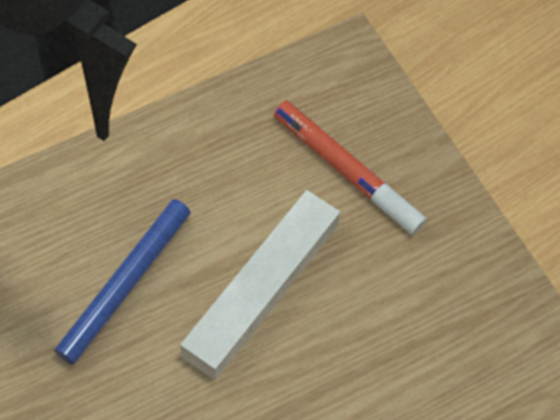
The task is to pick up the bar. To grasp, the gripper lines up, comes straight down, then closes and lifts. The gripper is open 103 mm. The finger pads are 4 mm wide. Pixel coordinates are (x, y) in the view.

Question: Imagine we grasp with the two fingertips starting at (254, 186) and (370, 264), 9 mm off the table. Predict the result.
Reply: It's held firmly, and lifts cleanly.
